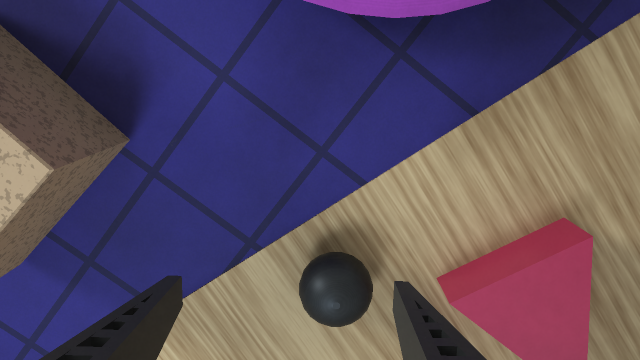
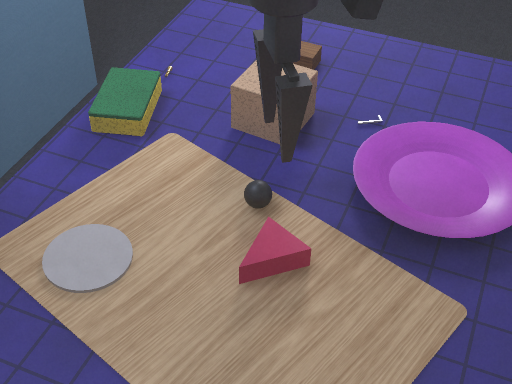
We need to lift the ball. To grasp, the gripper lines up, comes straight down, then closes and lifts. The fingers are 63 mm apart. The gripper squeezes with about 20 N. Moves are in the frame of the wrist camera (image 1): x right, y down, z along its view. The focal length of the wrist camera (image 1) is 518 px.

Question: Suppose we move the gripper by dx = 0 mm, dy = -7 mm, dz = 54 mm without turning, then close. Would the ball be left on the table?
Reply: Yes

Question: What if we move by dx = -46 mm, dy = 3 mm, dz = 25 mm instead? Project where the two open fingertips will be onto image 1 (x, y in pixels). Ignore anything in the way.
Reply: (68, 283) and (249, 288)

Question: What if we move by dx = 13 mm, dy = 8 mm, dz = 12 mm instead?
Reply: (232, 308) and (428, 313)

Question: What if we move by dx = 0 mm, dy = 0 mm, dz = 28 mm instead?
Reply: (203, 273) and (382, 278)
